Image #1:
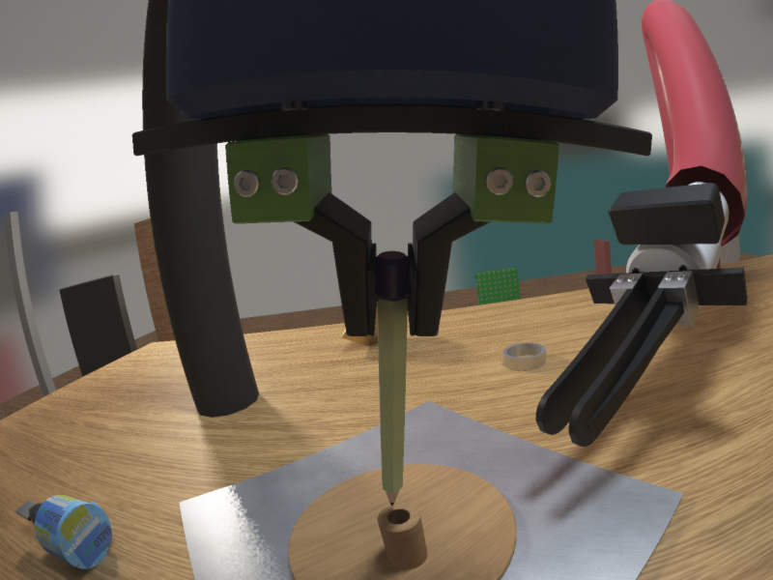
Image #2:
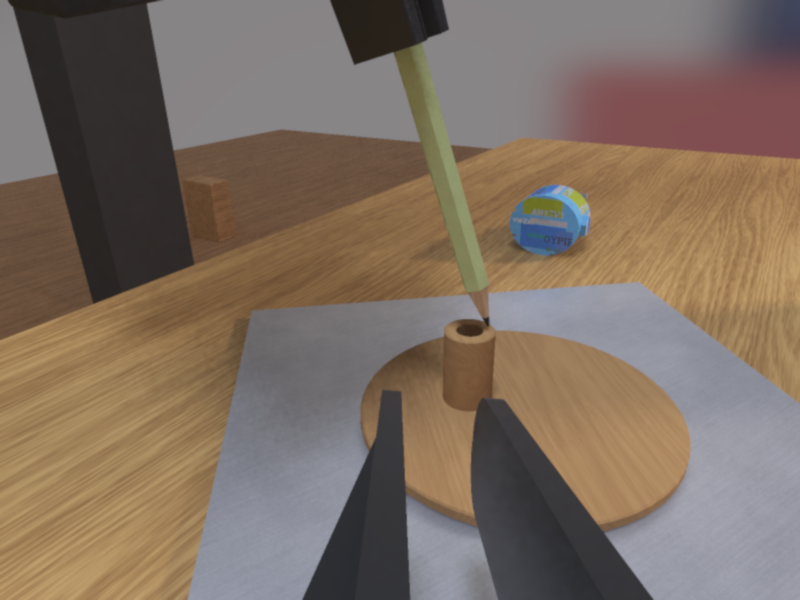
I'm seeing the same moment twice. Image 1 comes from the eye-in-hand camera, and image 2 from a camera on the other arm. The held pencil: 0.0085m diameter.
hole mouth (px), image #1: (398, 516)
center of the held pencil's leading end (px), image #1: (392, 505)
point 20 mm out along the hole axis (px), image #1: (390, 480)
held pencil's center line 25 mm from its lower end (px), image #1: (392, 469)
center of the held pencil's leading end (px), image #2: (488, 325)
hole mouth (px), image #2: (469, 329)
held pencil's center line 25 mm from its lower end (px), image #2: (468, 259)
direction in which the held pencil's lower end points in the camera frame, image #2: [0.31, 0.85, 0.42]
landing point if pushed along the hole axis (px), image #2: (487, 330)
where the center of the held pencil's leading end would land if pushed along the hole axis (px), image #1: (392, 507)
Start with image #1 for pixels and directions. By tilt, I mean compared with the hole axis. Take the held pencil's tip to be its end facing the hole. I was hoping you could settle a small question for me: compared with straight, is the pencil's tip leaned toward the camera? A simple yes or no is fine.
No
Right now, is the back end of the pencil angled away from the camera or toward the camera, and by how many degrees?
Toward the camera, 16 degrees
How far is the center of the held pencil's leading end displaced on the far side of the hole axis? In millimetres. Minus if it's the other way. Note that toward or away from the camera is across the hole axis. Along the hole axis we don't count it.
5.8
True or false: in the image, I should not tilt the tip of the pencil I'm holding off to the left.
True
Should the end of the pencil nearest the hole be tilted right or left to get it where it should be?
right
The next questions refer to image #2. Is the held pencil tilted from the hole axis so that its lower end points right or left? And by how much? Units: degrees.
16° right
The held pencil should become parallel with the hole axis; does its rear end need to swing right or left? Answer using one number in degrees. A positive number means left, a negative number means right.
-16
